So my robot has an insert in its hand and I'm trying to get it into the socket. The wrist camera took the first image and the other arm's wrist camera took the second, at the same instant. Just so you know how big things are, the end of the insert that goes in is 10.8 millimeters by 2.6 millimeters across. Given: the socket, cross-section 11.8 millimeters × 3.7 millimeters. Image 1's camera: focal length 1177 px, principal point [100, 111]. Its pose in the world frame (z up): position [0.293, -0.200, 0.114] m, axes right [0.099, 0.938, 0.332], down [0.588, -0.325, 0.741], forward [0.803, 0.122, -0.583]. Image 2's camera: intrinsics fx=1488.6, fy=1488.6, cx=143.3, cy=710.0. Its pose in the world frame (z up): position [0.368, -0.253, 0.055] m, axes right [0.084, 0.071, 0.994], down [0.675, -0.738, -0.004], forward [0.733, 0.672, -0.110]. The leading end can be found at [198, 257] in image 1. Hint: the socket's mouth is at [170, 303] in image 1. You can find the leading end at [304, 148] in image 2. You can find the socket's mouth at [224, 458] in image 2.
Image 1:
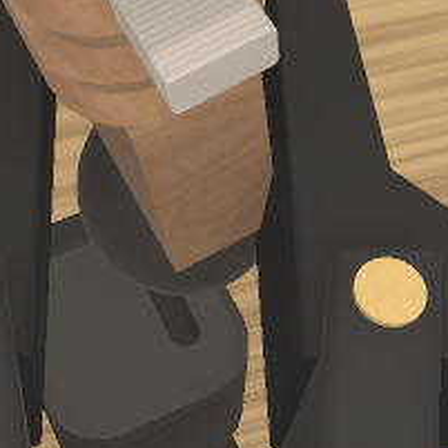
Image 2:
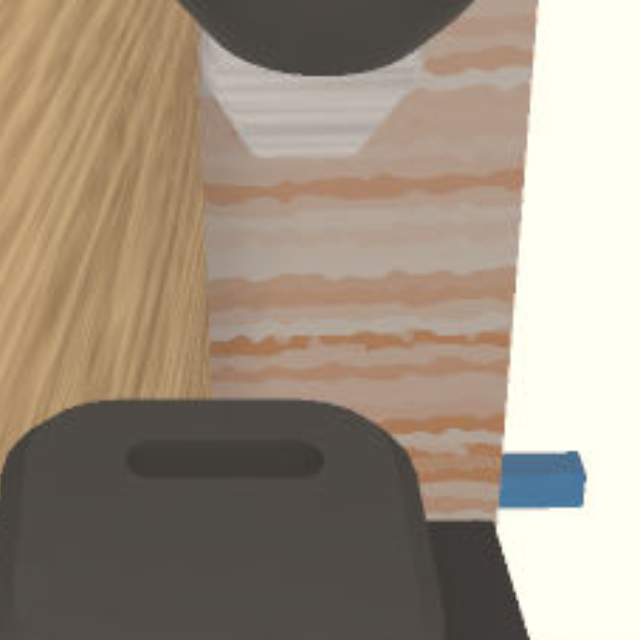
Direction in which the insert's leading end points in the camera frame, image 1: [0.18, 0.48, 0.86]
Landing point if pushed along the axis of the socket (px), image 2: [280, 437]

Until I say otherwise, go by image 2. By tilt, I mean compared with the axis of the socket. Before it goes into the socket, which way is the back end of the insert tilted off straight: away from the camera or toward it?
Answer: The back end is tilted 7° toward the camera.

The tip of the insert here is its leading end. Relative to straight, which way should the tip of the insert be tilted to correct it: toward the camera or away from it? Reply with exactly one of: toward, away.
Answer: toward
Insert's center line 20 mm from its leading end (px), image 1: [175, 176]

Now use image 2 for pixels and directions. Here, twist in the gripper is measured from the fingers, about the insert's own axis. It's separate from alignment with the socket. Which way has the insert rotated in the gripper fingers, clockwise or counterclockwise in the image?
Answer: Counterclockwise

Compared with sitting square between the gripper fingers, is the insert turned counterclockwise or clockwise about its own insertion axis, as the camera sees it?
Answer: Counterclockwise
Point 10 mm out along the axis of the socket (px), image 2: [231, 312]
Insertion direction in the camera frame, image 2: [0.00, 0.67, 0.74]
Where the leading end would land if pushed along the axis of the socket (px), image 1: [198, 320]

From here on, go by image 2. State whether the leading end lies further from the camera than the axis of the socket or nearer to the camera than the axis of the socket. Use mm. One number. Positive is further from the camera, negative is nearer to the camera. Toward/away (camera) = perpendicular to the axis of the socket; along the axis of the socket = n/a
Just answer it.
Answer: 2.4

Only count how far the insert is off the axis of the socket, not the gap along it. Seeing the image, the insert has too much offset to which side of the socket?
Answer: The right

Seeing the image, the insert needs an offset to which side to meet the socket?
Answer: The left

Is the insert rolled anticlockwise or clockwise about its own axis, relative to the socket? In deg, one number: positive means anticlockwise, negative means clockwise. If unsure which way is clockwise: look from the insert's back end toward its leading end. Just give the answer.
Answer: 1

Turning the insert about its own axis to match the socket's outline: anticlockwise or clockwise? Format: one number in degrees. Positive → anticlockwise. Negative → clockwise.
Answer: -1
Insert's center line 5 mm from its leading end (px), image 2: [313, 56]
